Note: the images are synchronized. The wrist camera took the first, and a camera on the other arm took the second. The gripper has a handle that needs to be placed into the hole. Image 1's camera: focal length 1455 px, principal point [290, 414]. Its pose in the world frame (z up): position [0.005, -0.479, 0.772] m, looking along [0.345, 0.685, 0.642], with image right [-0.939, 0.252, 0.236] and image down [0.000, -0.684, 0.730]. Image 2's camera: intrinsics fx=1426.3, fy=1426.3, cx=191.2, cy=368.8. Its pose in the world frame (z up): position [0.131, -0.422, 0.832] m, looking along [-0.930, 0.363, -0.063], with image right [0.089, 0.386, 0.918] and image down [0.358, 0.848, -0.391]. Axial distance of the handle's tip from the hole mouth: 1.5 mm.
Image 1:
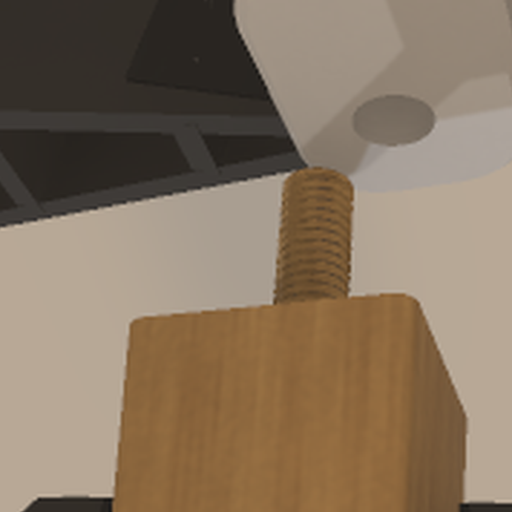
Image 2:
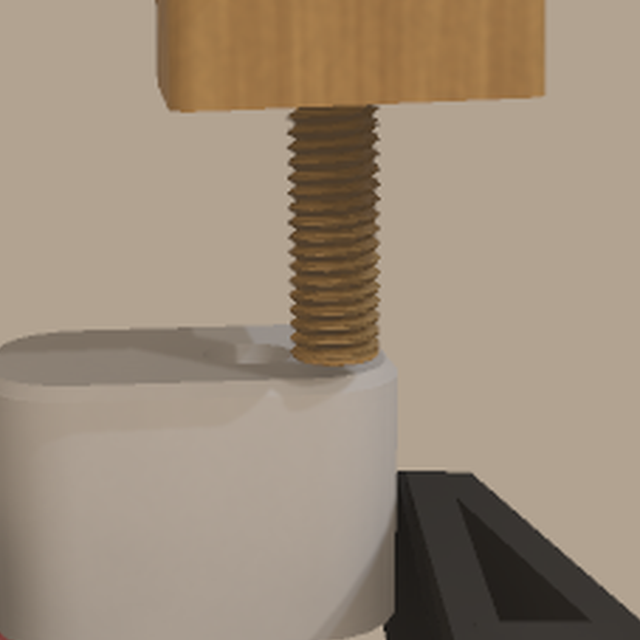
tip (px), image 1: [318, 187]
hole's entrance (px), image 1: [393, 121]
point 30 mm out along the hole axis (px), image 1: [397, 479]
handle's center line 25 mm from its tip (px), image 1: [300, 468]
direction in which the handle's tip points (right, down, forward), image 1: [0.06, -0.90, 0.44]
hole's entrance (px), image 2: [248, 353]
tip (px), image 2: [335, 354]
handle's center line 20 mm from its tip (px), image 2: [332, 43]
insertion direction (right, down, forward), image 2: [0.02, 0.97, 0.24]
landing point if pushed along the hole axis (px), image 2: [334, 376]
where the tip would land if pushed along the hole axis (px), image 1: [318, 171]
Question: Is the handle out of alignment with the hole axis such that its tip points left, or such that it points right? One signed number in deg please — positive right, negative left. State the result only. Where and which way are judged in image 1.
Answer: 2
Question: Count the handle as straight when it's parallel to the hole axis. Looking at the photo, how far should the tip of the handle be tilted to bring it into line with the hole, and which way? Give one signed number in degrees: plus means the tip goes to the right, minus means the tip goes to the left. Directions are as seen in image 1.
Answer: -2°
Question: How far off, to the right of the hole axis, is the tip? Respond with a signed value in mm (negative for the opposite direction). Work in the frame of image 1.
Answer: -5.9
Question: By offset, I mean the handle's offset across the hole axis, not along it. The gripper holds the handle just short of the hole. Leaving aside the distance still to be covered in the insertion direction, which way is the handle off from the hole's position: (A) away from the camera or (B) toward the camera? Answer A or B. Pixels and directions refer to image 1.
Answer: A
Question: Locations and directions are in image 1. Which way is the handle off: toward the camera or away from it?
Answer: Away from the camera, 6.7 mm.
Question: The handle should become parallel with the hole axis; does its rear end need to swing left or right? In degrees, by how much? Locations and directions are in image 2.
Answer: right, 1°
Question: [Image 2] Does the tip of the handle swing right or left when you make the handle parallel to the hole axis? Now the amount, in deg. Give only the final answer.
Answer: left, 1°
